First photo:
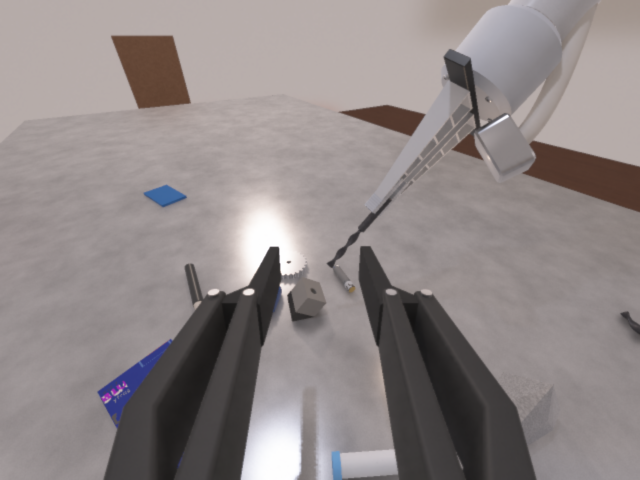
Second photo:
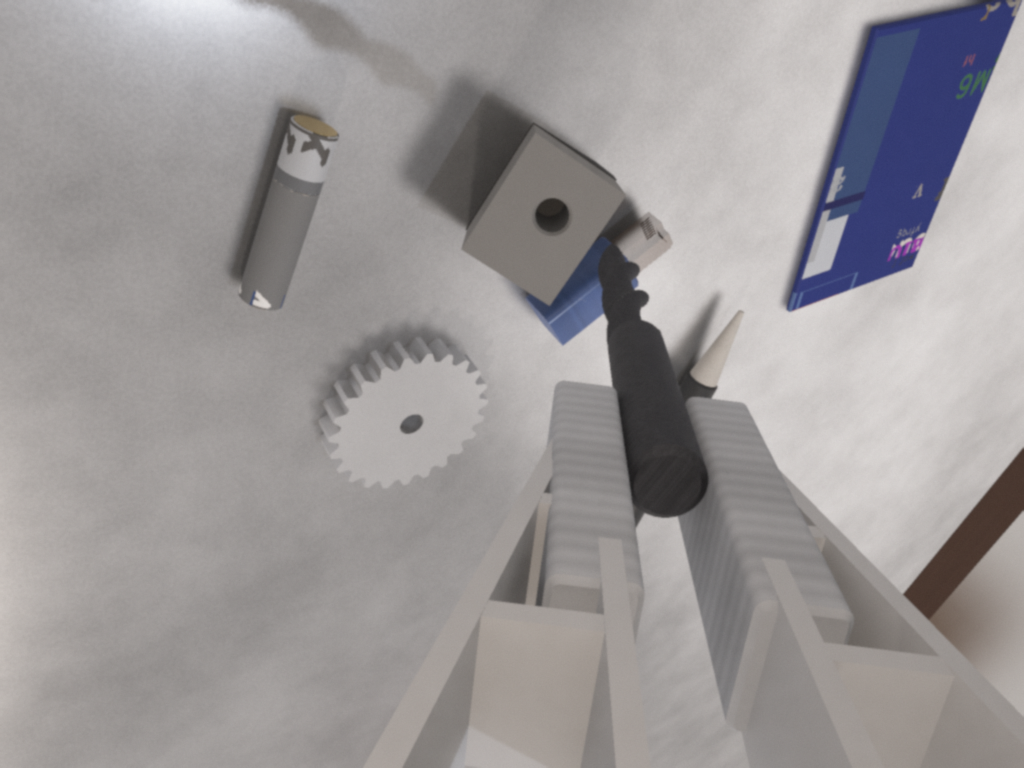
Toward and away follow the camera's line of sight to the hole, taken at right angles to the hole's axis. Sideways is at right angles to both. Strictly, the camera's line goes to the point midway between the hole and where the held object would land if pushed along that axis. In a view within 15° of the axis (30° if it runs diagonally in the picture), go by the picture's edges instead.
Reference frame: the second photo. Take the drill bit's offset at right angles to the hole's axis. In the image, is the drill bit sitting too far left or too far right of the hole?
Right

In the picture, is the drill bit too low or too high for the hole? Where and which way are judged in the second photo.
It's too low in the picture.

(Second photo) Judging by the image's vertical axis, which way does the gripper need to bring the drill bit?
Up

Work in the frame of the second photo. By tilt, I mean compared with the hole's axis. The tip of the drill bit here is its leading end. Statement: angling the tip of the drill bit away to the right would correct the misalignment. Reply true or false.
false
